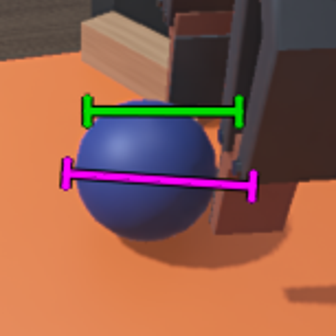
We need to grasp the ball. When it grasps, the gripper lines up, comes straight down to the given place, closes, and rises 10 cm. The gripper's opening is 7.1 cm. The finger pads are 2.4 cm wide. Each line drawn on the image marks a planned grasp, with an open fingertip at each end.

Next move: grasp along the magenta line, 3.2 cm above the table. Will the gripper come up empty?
No.
